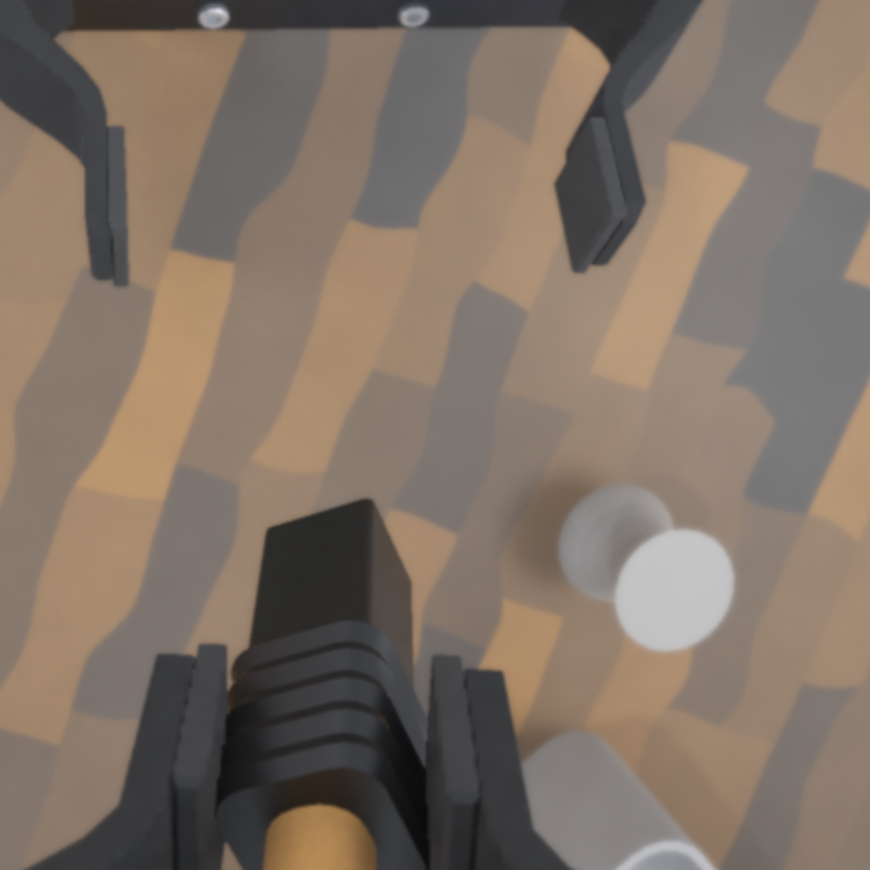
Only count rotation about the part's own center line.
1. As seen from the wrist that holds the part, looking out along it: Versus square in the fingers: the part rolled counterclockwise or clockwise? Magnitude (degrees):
counterclockwise, 24°
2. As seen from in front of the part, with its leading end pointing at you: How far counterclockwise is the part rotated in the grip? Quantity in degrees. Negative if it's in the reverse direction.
-24
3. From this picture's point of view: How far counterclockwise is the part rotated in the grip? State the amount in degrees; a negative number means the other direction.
24
